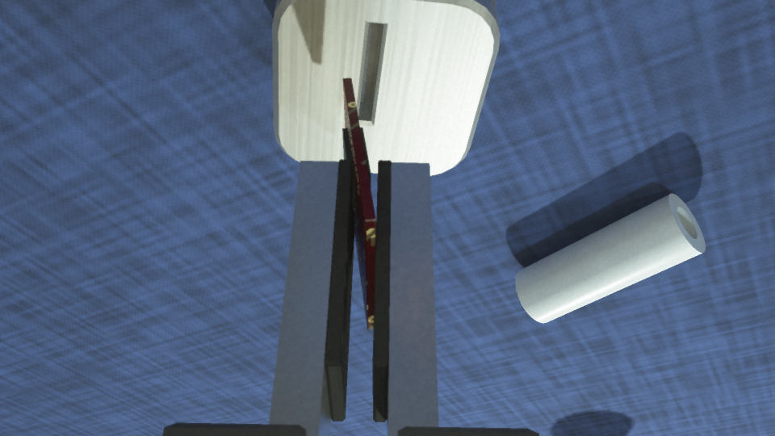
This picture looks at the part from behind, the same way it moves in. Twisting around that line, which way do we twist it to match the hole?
Clockwise.
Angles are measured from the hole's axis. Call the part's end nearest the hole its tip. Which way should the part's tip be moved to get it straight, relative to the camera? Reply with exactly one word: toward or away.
toward
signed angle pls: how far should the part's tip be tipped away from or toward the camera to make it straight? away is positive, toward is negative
-11°
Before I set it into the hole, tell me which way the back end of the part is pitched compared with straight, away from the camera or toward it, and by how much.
Toward the camera by 11°
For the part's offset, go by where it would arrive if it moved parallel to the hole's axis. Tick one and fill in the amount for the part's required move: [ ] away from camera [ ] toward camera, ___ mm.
Toward camera, 4.8 mm
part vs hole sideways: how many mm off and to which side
3.5 mm, left
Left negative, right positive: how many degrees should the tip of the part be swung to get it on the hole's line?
7°
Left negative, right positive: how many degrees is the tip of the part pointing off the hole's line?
-7°
